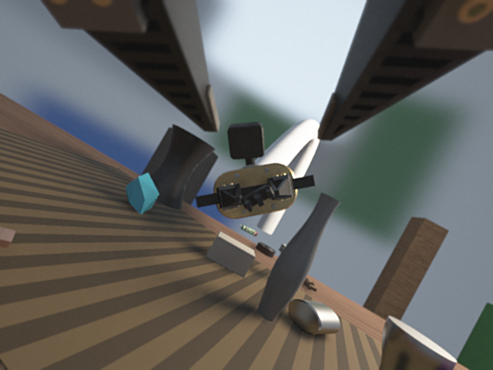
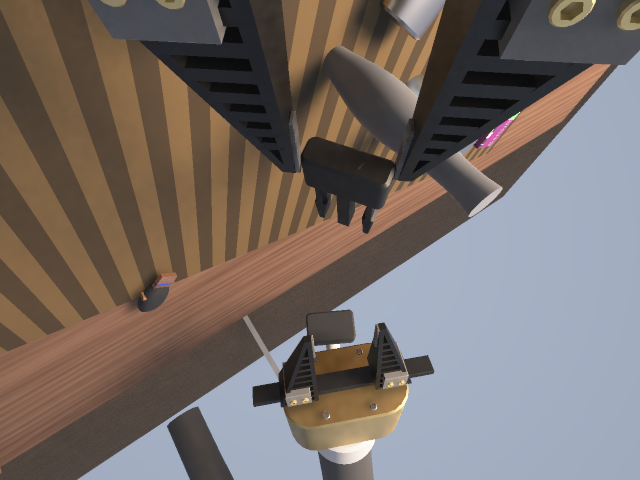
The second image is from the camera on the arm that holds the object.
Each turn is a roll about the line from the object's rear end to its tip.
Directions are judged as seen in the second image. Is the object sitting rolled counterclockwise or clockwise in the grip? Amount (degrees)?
Clockwise, 17°
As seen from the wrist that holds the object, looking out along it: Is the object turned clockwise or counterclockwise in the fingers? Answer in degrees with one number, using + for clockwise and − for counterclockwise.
17
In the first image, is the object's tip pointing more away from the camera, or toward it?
Toward
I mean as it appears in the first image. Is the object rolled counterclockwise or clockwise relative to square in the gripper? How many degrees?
Counterclockwise, 17°
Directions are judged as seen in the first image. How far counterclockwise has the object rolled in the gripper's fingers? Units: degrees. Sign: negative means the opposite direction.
17
